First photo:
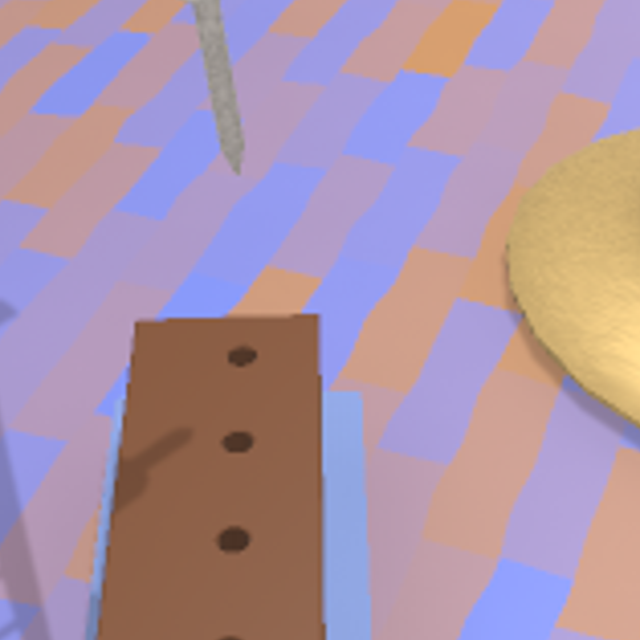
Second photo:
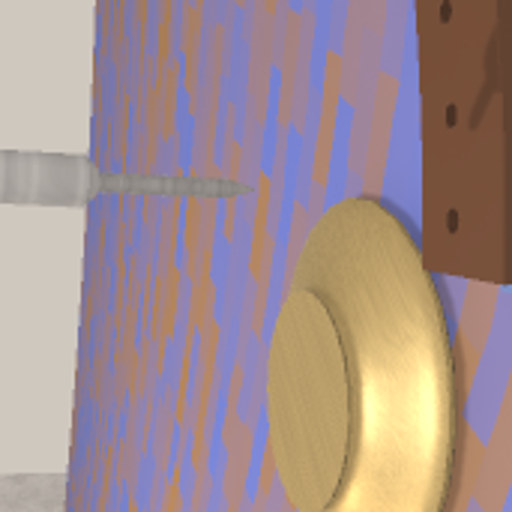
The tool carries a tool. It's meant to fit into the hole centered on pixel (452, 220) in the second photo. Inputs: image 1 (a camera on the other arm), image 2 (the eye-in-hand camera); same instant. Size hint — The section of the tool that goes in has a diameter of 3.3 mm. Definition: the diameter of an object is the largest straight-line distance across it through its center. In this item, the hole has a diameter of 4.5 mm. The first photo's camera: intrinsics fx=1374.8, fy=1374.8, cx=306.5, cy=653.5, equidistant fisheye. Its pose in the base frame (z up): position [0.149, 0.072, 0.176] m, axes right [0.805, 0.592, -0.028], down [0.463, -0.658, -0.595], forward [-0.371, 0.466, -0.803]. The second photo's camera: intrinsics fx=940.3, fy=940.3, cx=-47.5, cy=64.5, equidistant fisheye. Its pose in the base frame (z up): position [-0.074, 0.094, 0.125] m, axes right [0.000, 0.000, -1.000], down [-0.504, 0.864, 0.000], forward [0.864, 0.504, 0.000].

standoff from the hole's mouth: 38.2 mm
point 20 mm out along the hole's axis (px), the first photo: (233, 252)
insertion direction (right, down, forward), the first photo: [0.03, 0.59, 0.80]
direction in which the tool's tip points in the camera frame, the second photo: [0.99, 0.08, 0.07]
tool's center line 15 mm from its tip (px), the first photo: (220, 82)
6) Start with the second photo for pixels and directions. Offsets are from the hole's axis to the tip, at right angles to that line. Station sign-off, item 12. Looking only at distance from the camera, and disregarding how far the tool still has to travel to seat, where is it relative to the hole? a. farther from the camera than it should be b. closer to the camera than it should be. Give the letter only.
a
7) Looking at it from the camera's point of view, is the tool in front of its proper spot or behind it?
behind
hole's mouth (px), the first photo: (241, 355)
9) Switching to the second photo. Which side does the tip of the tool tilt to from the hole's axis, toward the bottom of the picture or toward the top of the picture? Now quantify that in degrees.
down, 4 deg
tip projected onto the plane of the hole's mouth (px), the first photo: (253, 385)
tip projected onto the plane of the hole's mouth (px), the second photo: (446, 182)
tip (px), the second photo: (253, 189)
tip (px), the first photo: (237, 174)
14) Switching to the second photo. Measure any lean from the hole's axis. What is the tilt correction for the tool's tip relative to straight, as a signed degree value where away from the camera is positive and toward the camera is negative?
-5°
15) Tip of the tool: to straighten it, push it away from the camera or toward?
Toward
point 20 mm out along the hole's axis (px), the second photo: (354, 226)
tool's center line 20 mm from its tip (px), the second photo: (142, 184)
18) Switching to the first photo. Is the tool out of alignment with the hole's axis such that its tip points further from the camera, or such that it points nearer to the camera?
further
